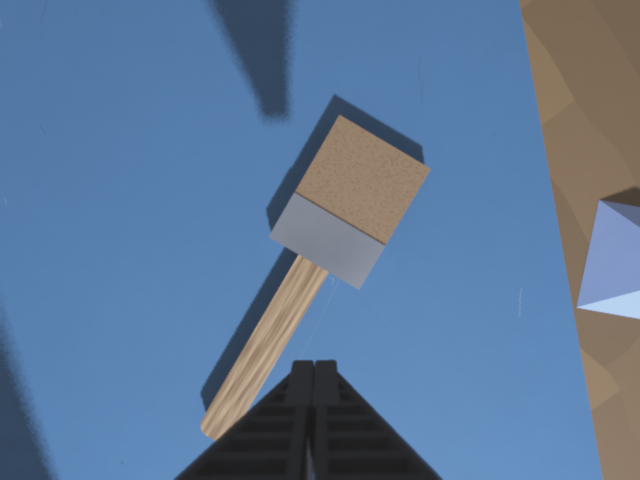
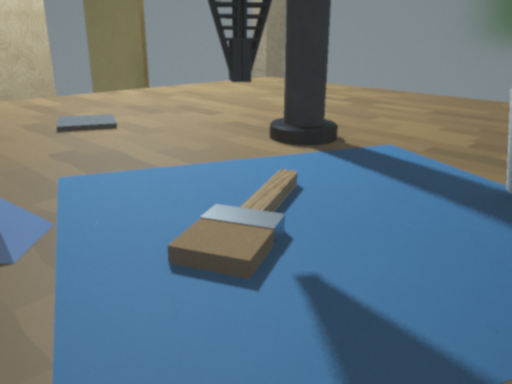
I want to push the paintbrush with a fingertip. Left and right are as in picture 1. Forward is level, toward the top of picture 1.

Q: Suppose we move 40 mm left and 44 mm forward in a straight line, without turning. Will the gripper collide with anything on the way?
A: No.
